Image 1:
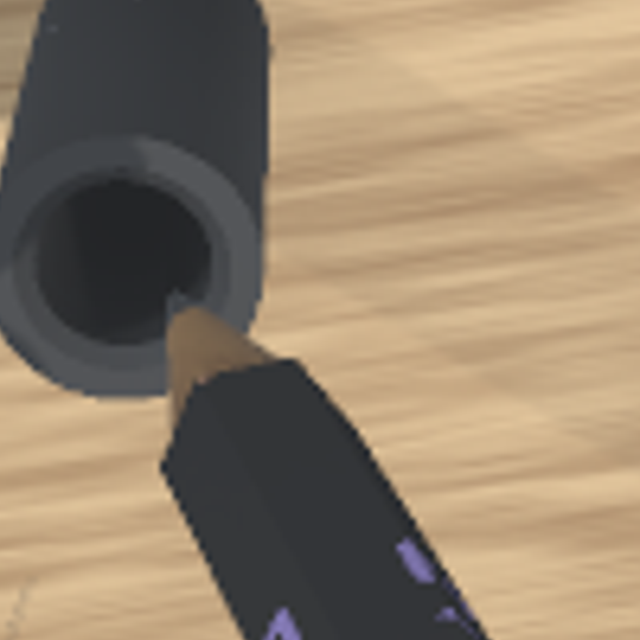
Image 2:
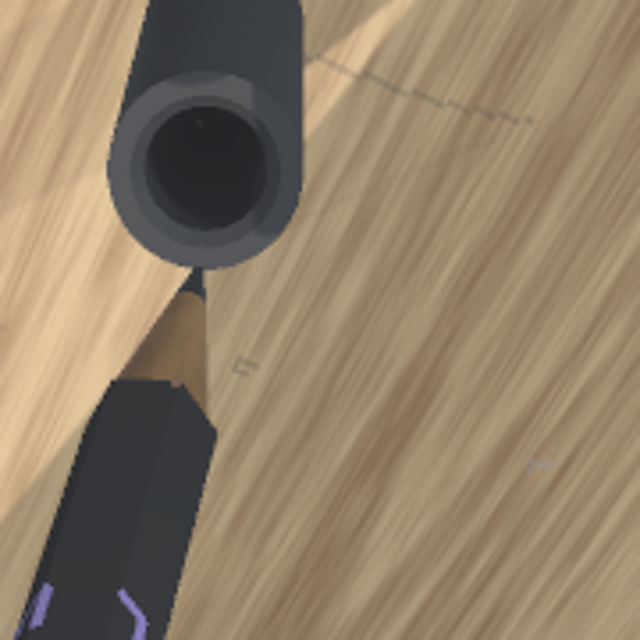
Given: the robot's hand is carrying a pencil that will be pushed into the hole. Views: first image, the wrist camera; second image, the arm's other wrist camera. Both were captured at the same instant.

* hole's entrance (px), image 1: (122, 270)
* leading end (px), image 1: (175, 300)
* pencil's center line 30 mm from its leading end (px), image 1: (307, 535)
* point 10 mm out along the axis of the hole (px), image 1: (112, 338)
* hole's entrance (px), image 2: (205, 173)
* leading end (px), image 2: (198, 271)
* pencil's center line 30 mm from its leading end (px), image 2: (122, 526)
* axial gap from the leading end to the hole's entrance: 10.3 mm
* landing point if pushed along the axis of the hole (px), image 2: (204, 223)
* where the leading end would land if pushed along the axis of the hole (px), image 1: (182, 232)
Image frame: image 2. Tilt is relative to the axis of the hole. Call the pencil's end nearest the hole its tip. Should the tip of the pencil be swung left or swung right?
It should be swung left.
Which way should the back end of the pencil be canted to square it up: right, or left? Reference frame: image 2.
It should be canted right.
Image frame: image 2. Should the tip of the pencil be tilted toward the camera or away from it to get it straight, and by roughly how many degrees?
Away from the camera, 11°
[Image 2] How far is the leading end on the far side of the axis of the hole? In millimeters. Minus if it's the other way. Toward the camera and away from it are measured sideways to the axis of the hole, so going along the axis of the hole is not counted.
3.8
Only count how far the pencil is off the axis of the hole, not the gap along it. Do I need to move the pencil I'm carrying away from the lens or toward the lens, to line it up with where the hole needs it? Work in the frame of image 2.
I need to move it toward the lens.
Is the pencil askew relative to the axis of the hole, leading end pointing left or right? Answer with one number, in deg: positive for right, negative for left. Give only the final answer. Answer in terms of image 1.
-12
